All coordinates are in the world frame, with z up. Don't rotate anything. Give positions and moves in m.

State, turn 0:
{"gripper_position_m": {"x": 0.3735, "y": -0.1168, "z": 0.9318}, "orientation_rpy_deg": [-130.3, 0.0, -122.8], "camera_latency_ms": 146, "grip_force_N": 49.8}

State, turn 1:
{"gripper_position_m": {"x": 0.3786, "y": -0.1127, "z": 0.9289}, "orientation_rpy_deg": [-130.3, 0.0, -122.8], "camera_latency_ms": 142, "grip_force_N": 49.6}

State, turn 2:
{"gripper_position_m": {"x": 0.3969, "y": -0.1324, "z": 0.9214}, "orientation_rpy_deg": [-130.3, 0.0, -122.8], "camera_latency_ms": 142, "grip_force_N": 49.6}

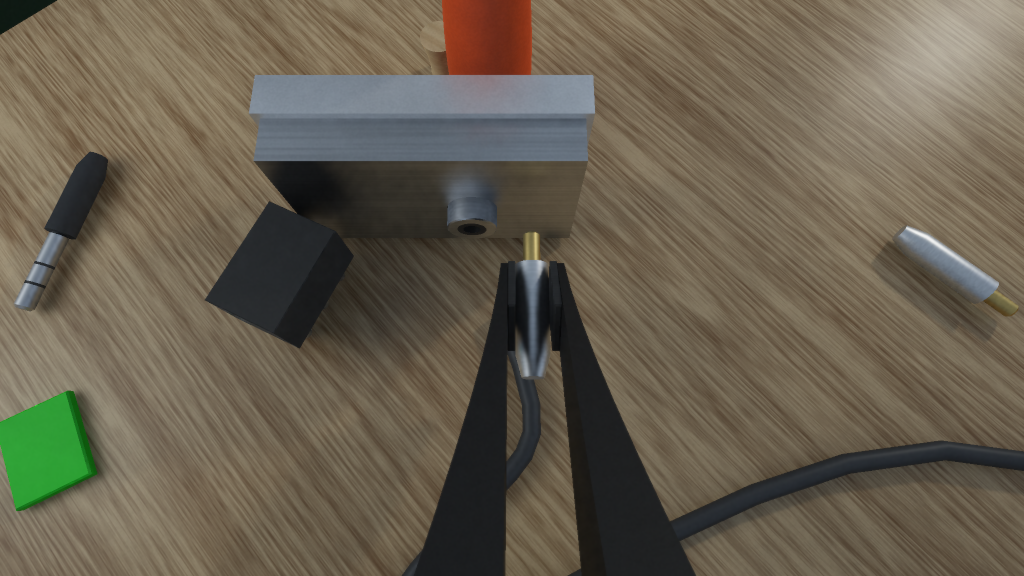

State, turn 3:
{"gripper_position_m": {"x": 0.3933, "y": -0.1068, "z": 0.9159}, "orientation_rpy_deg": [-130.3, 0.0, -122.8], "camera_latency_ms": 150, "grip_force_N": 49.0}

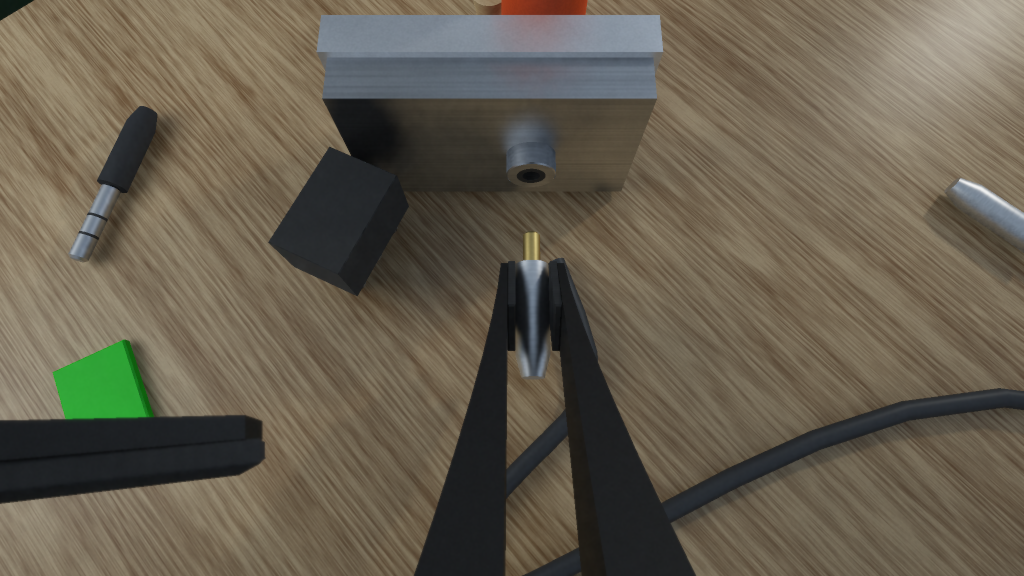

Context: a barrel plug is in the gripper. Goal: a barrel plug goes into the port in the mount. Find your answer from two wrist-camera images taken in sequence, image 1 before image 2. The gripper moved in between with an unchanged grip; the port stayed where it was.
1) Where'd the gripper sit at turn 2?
{"x": 0.3969, "y": -0.1324, "z": 0.9214}
